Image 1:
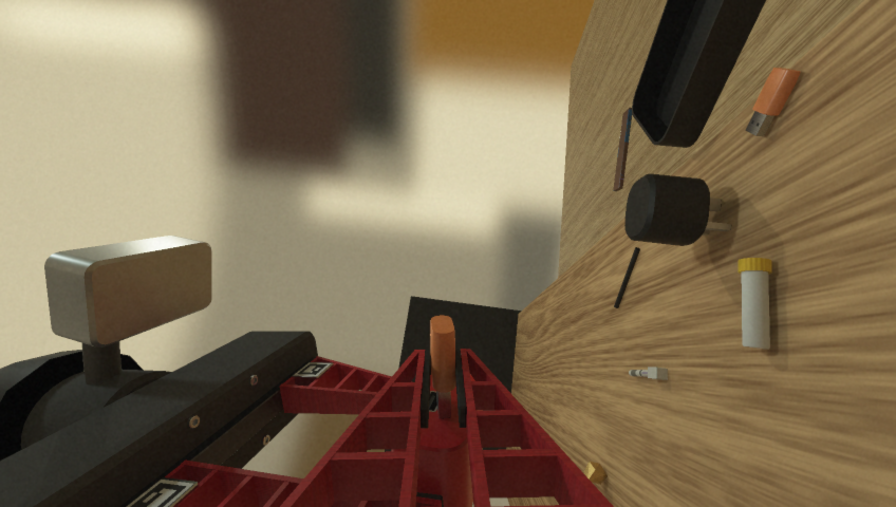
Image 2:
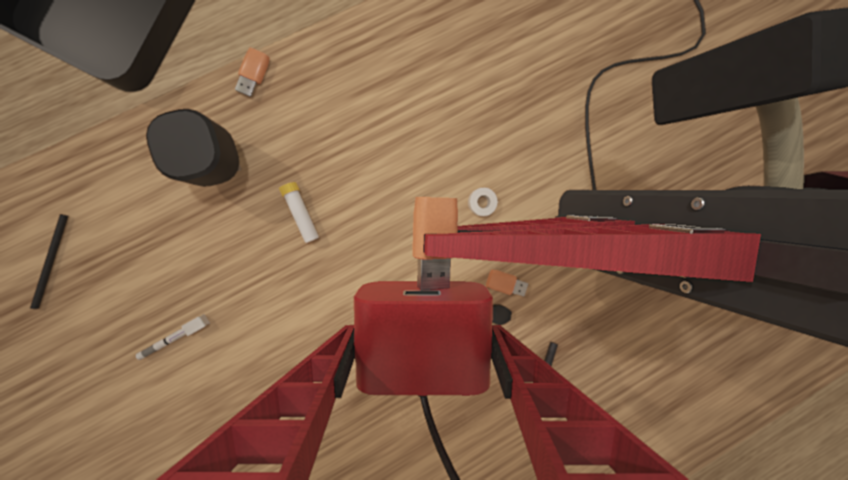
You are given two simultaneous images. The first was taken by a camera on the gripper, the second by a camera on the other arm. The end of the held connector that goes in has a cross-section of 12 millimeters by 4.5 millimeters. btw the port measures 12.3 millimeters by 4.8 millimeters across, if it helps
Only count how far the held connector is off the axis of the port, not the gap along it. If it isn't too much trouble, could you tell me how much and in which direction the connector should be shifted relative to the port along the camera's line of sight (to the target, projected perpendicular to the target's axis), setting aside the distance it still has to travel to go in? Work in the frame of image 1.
5.6 mm away from the camera
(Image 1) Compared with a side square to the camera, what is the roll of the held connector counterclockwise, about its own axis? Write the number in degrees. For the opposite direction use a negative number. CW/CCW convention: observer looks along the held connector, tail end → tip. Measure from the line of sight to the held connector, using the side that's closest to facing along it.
5
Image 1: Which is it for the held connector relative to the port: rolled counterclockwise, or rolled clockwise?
Counterclockwise
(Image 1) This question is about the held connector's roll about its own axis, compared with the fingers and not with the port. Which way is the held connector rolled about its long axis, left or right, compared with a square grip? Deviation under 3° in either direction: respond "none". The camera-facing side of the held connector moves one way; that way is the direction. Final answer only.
Right
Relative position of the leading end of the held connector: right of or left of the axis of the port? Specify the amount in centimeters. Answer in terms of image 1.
0.41 cm right
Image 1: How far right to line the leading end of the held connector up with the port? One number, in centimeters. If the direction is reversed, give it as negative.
-0.41
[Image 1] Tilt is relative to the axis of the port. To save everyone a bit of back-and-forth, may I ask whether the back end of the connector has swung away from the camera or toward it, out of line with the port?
Toward
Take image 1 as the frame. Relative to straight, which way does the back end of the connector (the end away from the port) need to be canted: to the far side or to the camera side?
Far side
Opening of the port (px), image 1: (432, 400)
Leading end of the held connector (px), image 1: (443, 408)
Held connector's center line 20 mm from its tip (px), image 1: (442, 360)
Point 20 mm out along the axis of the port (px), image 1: (431, 353)
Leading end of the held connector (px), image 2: (433, 287)
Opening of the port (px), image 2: (421, 292)
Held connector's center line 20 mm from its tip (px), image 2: (435, 236)
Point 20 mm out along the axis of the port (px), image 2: (421, 238)
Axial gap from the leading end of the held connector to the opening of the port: 0.03 cm
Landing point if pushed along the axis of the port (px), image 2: (433, 288)
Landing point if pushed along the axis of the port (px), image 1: (443, 409)
